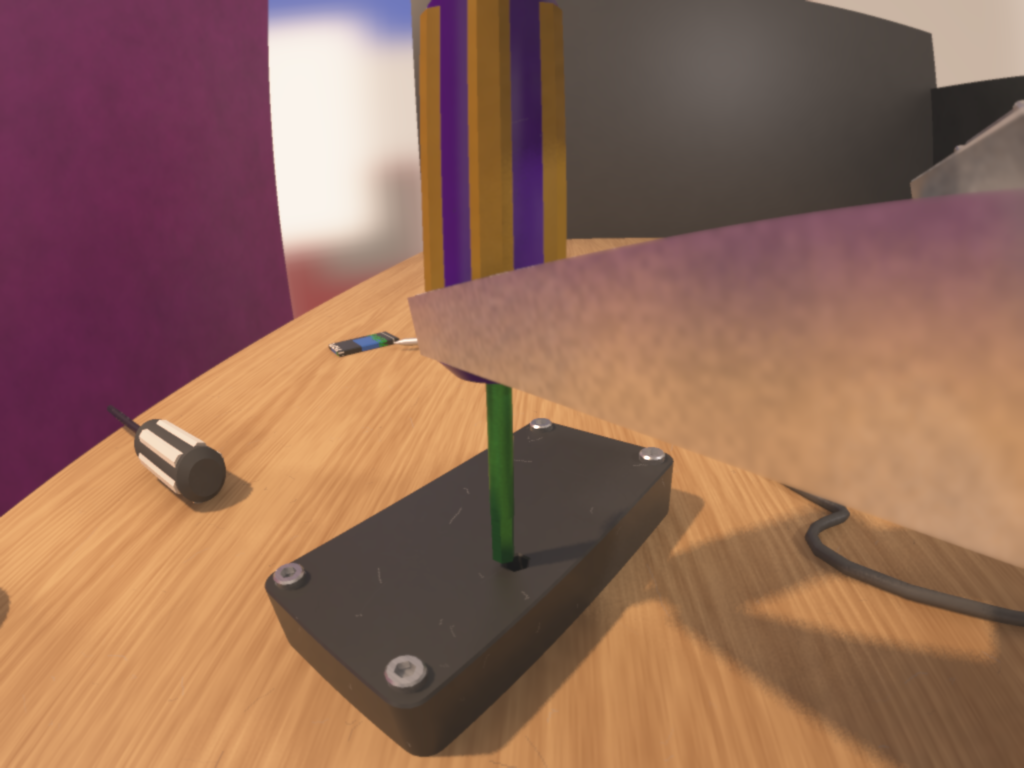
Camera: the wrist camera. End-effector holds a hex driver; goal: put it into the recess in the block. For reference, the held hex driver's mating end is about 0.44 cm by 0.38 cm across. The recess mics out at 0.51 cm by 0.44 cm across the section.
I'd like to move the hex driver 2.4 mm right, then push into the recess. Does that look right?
No. Tilt the hex driver's upper end 2° left and 3° towards the camera, pivoting on its lower end. Then make that move, and push it straight in.

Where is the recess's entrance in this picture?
(516, 562)

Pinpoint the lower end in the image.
(503, 558)

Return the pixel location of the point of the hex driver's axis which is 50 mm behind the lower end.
(496, 290)

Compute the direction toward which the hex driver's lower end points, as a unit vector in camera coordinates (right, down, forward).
[0.02, 0.95, 0.30]

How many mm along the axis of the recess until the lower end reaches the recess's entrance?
1.6 mm

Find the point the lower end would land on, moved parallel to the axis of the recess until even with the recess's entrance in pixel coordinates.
(504, 564)
